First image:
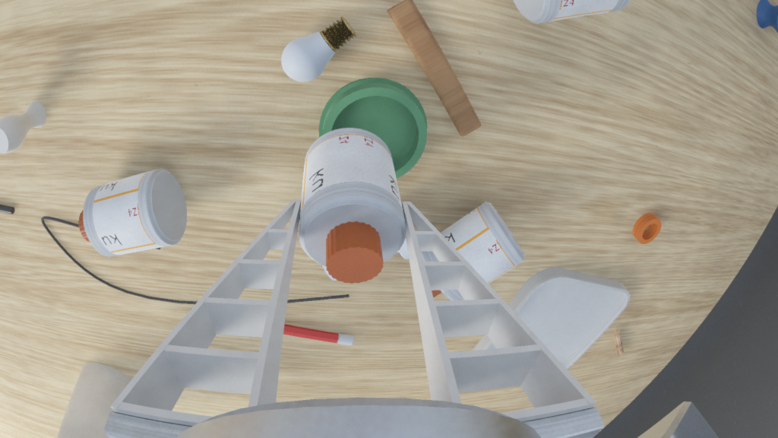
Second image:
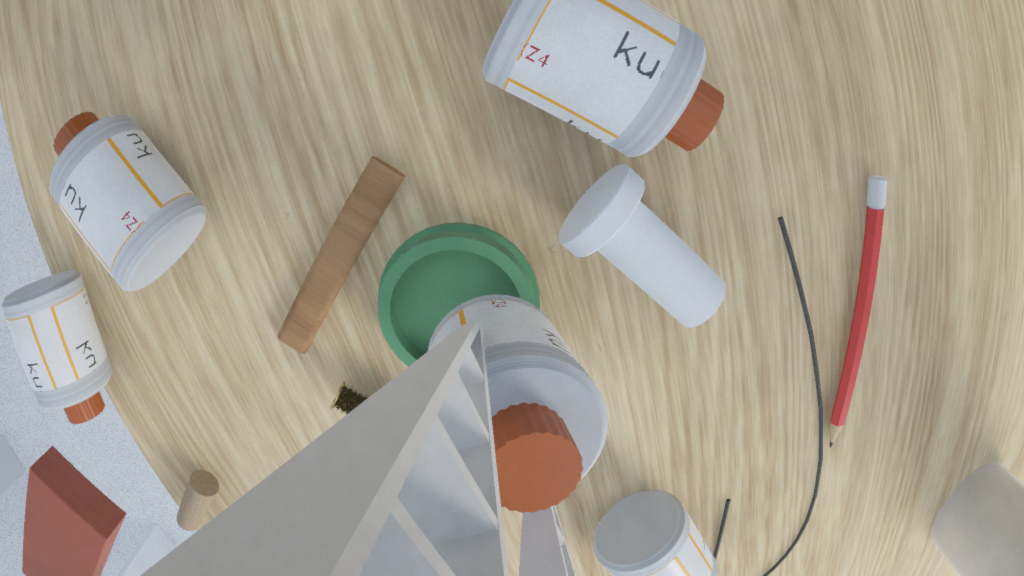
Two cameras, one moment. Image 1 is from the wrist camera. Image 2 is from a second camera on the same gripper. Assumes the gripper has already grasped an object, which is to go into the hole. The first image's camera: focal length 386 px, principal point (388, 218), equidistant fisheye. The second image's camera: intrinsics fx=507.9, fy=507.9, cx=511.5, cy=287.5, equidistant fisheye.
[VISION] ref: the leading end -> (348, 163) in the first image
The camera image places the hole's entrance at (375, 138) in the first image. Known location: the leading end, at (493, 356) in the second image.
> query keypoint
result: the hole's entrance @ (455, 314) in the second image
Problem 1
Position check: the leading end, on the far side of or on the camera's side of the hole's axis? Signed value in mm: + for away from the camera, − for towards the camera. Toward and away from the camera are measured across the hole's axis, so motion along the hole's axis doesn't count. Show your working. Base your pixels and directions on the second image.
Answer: The second image: leading end at (493, 356), hole at (455, 314)
The first image: leading end at (348, 163), hole at (375, 138)
Let g be the gap along the axis, d the offset away from the second image's camera, and s the offset to the right in the second image
s ≈ 13.4 mm
In the second image it looks 9.5 mm out along the axis: 0.39 g + 0.91 d - 0.1 s = 9.5
In the first image it looks 8.2 mm out along the axis: 0.39 g - 0.65 d + 0.65 s = 8.2
Solving: g = 10.8 mm, d = 7.3 mm
Answer: 7.3

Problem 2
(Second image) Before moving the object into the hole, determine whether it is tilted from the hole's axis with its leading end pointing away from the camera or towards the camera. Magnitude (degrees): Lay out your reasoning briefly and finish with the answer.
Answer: Leading end at (493, 356)
50 mm back along its center line: (524, 446)
If it were straight, that would be at (488, 460)
The difference has a component of 16.0 px towards the camera
At about 3.61 px/mm, that's 16.0 / 3.61 = 4.4 mm
Its tail end leans asin(4.4 / 50) = 5° that way, so its leading end points away from the camera
Answer: 5 degrees away

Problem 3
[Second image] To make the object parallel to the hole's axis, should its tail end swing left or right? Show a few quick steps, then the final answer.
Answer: Leading end at (493, 356)
50 mm back along its center line: (524, 446)
If it were straight, that would be at (488, 460)
The difference has a component of 33.1 px right
At about 4.62 px/mm, that's 33.1 / 4.62 = 7.2 mm
Its tail end leans asin(7.2 / 50) = 8° that way, so its leading end points left
Answer: Left

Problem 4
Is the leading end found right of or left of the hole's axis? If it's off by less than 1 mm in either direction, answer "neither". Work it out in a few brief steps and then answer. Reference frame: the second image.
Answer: Leading end at (493, 356), hole at (455, 314)
Gap along the axis ≈ 10.6 mm
Pushed straight in, it lands at (494, 341)
Its miss has a component of 42.2 px right
Scale that way ≈ 3.14 px/mm
Offset = 42.2 / 3.14 = 13.4 mm
Answer: Right

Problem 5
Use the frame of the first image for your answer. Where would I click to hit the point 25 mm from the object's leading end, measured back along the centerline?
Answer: (350, 198)

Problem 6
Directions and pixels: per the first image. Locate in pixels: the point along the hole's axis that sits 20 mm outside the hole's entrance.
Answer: (379, 155)

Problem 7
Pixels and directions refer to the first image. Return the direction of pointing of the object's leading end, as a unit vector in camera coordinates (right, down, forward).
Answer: [-0.11, -0.70, 0.71]

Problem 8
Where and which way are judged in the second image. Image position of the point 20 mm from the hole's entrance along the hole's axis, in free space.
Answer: (448, 342)

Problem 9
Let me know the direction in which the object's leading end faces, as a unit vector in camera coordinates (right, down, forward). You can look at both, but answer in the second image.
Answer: [-0.17, -0.27, 0.95]

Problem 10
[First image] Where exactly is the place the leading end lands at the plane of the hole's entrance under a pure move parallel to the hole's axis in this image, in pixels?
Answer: (347, 153)
